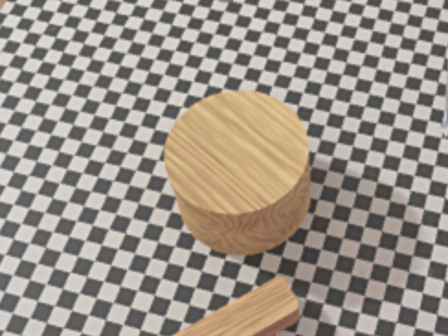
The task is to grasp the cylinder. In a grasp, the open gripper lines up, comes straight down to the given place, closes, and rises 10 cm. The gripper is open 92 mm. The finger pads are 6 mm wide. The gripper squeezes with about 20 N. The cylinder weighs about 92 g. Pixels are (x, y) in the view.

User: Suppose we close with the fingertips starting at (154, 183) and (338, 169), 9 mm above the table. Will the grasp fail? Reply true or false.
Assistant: false
